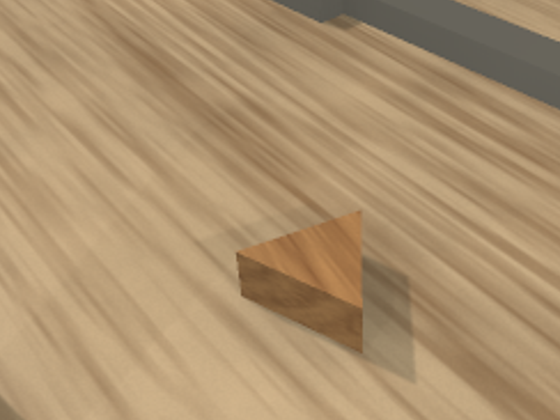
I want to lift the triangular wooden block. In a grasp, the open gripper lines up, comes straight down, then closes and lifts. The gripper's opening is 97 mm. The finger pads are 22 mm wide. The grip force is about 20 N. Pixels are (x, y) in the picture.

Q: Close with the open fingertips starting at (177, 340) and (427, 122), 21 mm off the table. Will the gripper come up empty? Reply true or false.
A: true
